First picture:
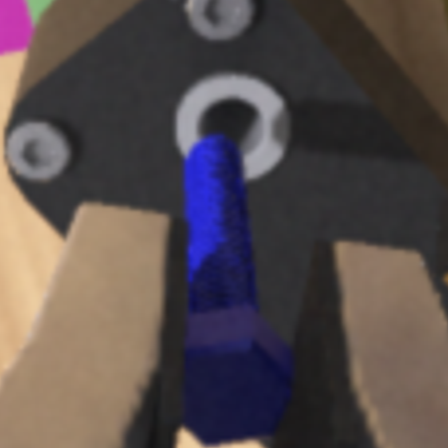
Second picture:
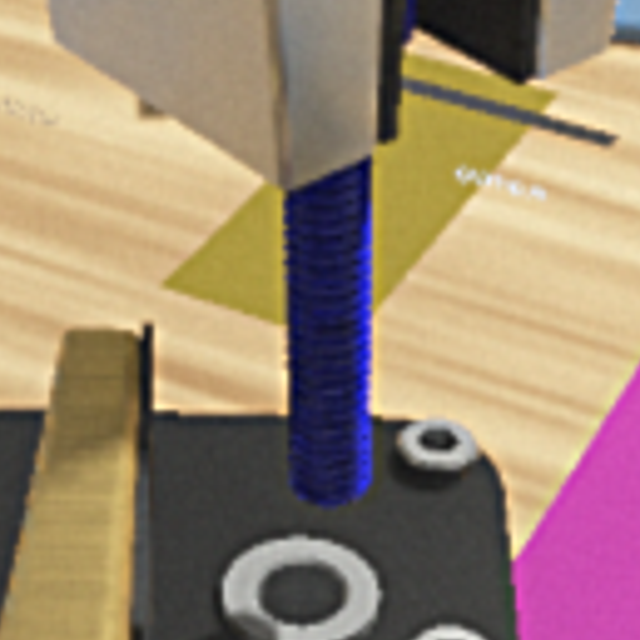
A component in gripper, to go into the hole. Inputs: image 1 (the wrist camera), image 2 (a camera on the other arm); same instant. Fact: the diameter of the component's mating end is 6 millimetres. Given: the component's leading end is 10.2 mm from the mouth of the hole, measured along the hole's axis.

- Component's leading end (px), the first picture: (214, 162)
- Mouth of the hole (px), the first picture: (232, 129)
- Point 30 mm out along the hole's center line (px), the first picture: (233, 266)
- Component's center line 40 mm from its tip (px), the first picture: (227, 385)
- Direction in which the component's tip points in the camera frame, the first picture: [-0.03, -0.46, 0.89]
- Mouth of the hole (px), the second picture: (300, 591)
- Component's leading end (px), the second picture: (329, 482)
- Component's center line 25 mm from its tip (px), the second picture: (327, 193)
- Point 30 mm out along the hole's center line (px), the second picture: (309, 261)
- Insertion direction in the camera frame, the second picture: [-0.02, 0.80, 0.60]
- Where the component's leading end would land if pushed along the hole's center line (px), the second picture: (325, 584)
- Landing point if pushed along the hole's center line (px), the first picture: (215, 121)
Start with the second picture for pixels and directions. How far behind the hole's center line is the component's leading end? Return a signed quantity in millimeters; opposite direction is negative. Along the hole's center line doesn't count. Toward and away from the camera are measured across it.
0.8
